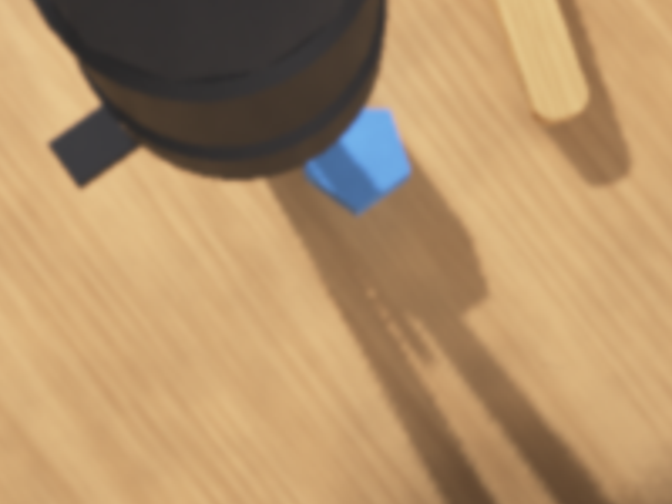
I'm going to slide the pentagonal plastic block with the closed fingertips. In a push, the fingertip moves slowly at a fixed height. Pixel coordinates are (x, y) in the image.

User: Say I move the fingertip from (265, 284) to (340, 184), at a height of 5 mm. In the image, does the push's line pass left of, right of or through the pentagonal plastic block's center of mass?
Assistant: Through it

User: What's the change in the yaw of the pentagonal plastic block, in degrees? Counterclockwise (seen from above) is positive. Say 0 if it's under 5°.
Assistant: 0
